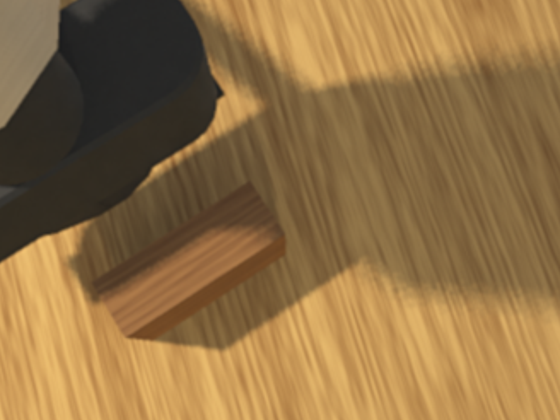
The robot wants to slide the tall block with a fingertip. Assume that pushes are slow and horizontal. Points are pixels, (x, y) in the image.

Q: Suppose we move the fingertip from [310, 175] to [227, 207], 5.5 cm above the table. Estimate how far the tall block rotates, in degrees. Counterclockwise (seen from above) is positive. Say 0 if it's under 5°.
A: 7
